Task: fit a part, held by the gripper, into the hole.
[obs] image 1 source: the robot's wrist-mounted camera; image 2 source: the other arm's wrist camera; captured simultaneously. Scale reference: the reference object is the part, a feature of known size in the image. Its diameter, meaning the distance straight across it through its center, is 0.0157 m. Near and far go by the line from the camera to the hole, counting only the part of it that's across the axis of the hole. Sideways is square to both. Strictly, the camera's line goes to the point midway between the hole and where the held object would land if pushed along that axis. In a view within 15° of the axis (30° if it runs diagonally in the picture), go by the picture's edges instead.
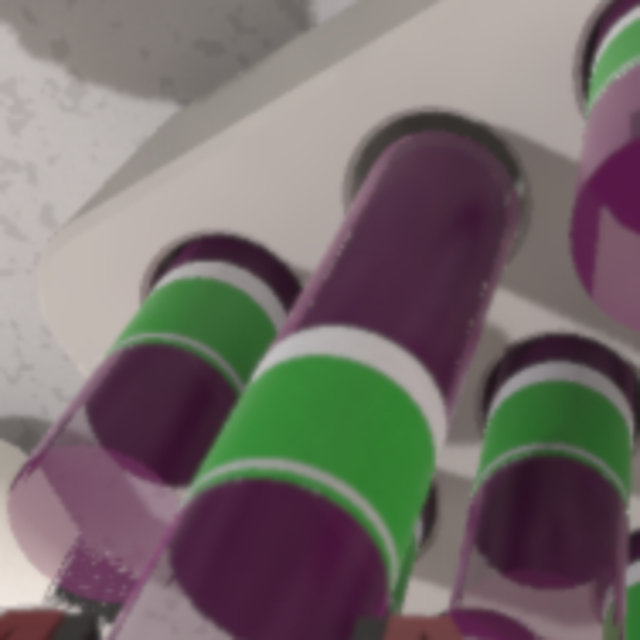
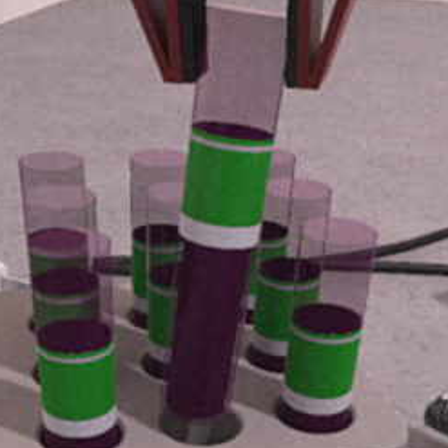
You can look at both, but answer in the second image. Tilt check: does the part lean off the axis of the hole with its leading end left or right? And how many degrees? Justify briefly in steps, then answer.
Leading end at [194, 408]
50 mm back along its center line: [225, 184]
If it were straight, that would be at [201, 187]
The difference has a component of 23.7 px right
At about 5.25 px/mm, that's 23.7 / 5.25 = 4.5 mm
Its tail end leans asin(4.5 / 50) = 5° that way, so its leading end points left
Answer: left, 5°
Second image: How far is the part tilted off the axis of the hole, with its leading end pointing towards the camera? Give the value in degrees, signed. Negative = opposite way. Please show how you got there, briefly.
If it were straight, the part would be seen about 57° from end-on
It's seen about 61° from end-on
Its tail end leans 61 - 57 = 4° farther from the camera, so its leading end points closer to the camera
Answer: 4
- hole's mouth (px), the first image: [436, 202]
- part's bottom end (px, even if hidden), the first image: [444, 202]
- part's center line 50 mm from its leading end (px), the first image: [315, 487]
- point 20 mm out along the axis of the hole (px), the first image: [408, 276]
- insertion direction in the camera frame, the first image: [0.10, -0.55, 0.83]
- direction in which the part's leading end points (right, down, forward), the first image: [0.17, -0.61, 0.77]
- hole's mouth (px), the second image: [201, 421]
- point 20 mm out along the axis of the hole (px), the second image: [204, 343]
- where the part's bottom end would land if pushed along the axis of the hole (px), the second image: [193, 423]
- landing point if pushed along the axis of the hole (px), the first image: [449, 189]
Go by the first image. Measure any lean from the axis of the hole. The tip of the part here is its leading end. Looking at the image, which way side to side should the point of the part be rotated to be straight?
Left
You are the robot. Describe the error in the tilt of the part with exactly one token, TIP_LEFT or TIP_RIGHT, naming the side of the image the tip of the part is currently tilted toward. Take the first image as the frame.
TIP_RIGHT
